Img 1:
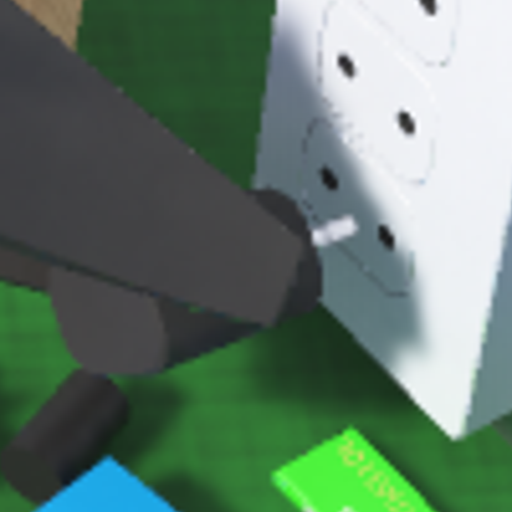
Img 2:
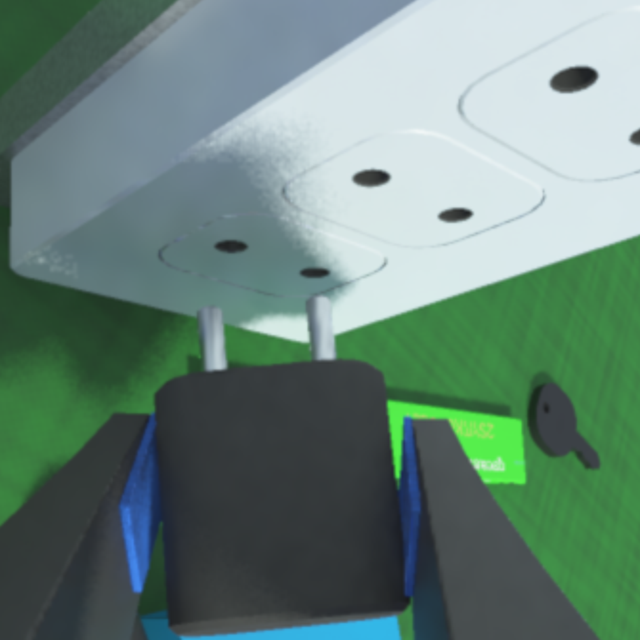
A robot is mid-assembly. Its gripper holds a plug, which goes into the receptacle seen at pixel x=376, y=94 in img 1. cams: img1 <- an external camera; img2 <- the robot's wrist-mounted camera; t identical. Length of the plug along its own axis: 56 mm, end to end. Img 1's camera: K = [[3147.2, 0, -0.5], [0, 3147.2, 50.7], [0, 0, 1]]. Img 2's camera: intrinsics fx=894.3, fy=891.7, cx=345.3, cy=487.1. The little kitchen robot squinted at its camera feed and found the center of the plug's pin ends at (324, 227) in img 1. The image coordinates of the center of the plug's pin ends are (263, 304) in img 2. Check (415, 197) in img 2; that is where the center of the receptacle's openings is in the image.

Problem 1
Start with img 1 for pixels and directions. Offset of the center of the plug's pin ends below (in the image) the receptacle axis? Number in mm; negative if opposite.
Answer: 19.5
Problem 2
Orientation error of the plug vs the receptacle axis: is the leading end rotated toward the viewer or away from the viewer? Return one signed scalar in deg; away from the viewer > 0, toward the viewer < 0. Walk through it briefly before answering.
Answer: If it were straight, the plug would be seen about 61° from end-on
It's seen about 57° from end-on
Its rear end leans 61 - 57 = 4° toward the viewer, so its leading end points away from the viewer
Answer: 4
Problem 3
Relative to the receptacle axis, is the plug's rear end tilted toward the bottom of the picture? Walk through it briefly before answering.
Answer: Leading end at (324, 227)
50 mm back along its center line: (125, 306)
If it were straight, that would be at (123, 324)
The difference has a component of 15.7 px toward the top of the picture
At about 5.11 px/mm, that's 15.7 / 5.11 = 3.1 mm
Its rear end leans asin(3.1 / 50) = 4° that way, so its leading end points toward the bottom of the picture
Answer: no
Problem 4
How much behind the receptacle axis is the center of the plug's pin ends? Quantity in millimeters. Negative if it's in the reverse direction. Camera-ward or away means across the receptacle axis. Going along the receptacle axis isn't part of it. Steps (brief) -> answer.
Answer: Img 1: leading end at (324, 227), receptacle at (376, 94)
Img 2: leading end at (263, 304), receptacle at (415, 197)
Let g be the gap along the axis, d the offset away from img 1's camera, and s the offset downward in img 1
s ≈ 19.5 mm
In img 1 it looks 21.0 mm out along the axis: 0.86 g + 0.51 d - 0.01 s = 21.0
In img 2 it looks -27.3 mm across the axis (right is positive): -1.0 d + 0.08 s = -27.3
Solving: g = 7.5 mm, d = 28.9 mm
Answer: 28.9
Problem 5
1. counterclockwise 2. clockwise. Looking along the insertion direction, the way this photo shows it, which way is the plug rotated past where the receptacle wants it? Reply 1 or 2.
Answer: 1
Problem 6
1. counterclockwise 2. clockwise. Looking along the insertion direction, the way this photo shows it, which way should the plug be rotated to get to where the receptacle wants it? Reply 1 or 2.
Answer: 2
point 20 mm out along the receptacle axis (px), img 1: (295, 131)
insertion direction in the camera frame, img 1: [0.83, -0.36, 0.42]
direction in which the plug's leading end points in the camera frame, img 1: [0.83, -0.28, 0.48]
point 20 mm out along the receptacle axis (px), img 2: (421, 327)
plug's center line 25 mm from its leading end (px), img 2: (275, 442)
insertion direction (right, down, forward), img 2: [-0.03, -0.99, 0.12]
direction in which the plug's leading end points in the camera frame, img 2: [-0.10, -0.98, 0.19]
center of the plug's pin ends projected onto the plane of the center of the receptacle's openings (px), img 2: (262, 262)
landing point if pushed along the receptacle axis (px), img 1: (353, 213)
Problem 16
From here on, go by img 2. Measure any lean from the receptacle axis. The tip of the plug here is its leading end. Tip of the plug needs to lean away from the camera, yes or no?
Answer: No
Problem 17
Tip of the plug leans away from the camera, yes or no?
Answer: Yes
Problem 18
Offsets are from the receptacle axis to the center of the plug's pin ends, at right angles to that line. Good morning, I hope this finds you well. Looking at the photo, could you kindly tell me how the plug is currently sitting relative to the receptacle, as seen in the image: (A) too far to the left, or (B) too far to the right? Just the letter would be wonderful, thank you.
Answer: A
